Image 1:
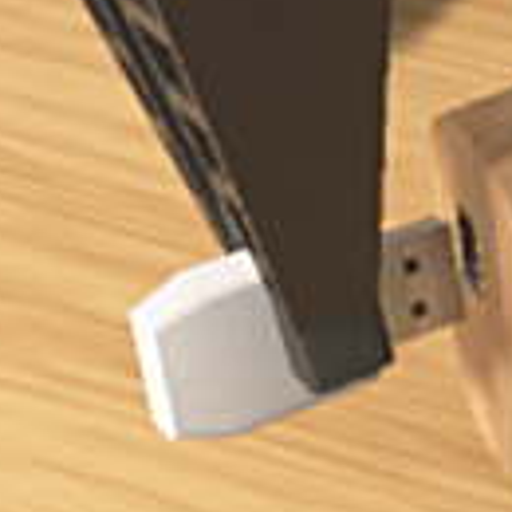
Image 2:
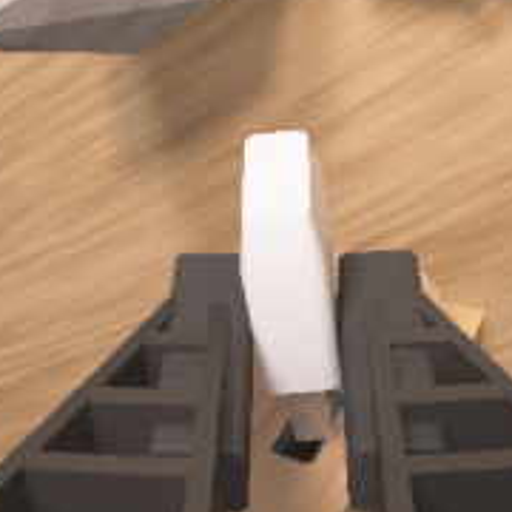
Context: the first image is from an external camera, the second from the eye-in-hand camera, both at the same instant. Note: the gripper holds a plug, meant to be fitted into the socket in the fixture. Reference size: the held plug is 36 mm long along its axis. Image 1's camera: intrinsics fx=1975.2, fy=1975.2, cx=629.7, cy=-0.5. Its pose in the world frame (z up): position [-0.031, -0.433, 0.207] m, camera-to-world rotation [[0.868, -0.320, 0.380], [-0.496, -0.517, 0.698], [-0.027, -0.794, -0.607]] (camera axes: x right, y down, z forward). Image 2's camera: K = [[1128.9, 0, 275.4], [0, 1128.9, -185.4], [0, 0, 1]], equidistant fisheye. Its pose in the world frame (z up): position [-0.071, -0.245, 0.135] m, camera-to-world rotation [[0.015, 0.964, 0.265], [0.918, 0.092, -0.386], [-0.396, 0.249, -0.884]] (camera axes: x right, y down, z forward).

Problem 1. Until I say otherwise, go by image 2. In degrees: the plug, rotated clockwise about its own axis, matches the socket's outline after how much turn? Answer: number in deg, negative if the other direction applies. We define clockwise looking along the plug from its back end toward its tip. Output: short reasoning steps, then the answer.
Across its tip, its midline runs from (294,404) to (332,400)
Matched to the socket, that would run from (295,398) to (331,406)
So it's rolled about 23° anticlockwise
=> 23
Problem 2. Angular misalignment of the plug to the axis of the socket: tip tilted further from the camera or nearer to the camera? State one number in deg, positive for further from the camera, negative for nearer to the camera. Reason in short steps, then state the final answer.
Tip at (313,402)
30 mm back along its center line: (283,217)
If it were straight, that would be at (314,200)
The difference has a component of 15.1 px nearer to the camera
At about 5.56 px/mm, that's 15.1 / 5.56 = 2.7 mm
Its back end leans asin(2.7 / 30) = 5° that way, so its tip points further from the camera
=> 5
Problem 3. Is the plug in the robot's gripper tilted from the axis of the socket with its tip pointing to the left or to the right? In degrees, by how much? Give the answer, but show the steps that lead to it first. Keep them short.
Tip at (313,402)
30 mm back along its center line: (283,217)
If it were straight, that would be at (314,200)
The difference has a component of 30.7 px to the left
At about 9.8 px/mm, that's 30.7 / 9.8 = 3.1 mm
Its back end leans asin(3.1 / 30) = 6° that way, so its tip points to the right
=> 6° right
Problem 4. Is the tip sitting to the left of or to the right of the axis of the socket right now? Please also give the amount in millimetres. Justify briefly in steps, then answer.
Tip at (313,402), socket at (310,422)
Gap along the axis ≈ 2.5 mm
Pushed straight in, it lands at (313,416)
Its miss has a component of 2.9 px to the right
Scale that way ≈ 8.49 px/mm
Offset = 2.9 / 8.49 = 0.3 mm
=> 0.3 mm right
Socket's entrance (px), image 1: (469,252)
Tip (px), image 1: (450,266)
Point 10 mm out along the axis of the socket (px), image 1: (389,284)
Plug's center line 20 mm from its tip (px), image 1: (290,324)
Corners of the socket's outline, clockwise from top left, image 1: (455,198), (475,225), (483,304), (463,277)
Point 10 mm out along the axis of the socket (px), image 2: (310,363)
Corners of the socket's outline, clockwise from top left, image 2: (310,383), (349,394), (310,463), (268,451)
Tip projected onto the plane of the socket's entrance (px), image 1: (470,258)
